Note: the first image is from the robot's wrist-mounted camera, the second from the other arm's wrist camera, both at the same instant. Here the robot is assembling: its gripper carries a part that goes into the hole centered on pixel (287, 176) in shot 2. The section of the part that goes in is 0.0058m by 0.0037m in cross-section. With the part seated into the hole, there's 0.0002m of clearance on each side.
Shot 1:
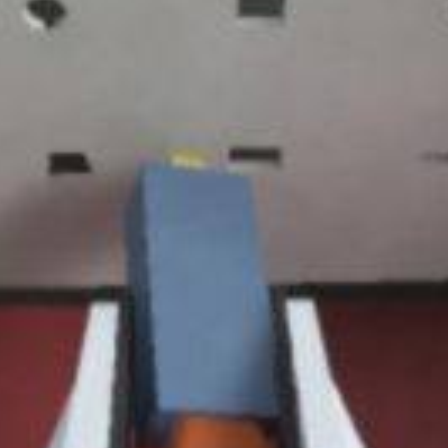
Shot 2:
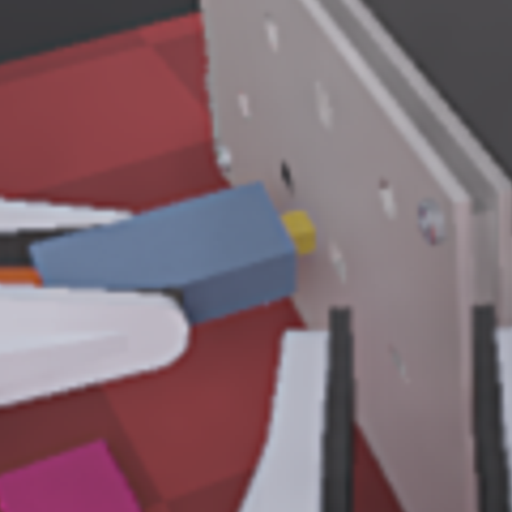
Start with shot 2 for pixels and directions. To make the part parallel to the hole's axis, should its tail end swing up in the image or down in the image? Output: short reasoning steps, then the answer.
Tip at (309, 227)
30 mm back along its center line: (109, 286)
If it were straight, that would be at (106, 278)
The difference has a component of 8.8 px down in the image
At about 7.22 px/mm, that's 8.8 / 7.22 = 1.2 mm
Its tail end leans asin(1.2 / 30) = 2° that way, so its tip points up in the image
So: up

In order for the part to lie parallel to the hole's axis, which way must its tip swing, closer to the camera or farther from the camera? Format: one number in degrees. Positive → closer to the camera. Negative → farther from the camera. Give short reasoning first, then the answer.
If it were straight, the part would be seen about 78° from end-on
It's seen about 75° from end-on
Its tail end leans 78 - 75 = 3° closer to the camera, so its tip points farther from the camera
So: 3

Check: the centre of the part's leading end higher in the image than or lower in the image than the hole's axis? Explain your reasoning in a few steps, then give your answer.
Tip at (309, 227), hole at (287, 176)
Gap along the axis ≈ 1.1 mm
Pushed straight in, it lands at (317, 225)
Its miss has a component of 55.1 px down in the image
Scale that way ≈ 6.76 px/mm
Offset = 55.1 / 6.76 = 8.2 mm
So: lower

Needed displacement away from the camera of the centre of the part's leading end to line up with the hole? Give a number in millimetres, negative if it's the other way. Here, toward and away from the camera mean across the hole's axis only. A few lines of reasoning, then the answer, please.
Shot 2: tip at (309, 227), hole at (287, 176)
Shot 1: tip at (183, 165), hole at (68, 163)
Let g be the gap along the axis, d the offset away from shot 2's camera, and s the offset downward in shot 2
s ≈ 8.2 mm
In shot 2 it looks -1.5 mm out along the axis: 0.98 g + 0.2 d = -1.5
In shot 1 it looks 14.8 mm across the axis (right is positive): -0.72 d + 0.7 s = 14.8
Solving: g = 1.0 mm, d = -12.6 mm
So: 12.6
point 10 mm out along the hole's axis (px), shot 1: (62, 221)
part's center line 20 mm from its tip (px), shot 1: (195, 290)
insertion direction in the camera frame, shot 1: [0.00, -0.77, 0.64]
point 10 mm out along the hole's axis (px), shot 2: (224, 191)
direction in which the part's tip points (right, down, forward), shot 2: [0.91, -0.27, 0.31]
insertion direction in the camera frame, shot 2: [0.94, -0.23, 0.26]
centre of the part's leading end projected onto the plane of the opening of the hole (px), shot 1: (183, 159)

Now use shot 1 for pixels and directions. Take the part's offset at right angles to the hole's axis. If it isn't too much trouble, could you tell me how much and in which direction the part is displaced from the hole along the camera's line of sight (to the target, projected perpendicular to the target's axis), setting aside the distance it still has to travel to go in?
1.8 mm toward the camera

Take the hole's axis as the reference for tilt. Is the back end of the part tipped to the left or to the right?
right

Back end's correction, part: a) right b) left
b
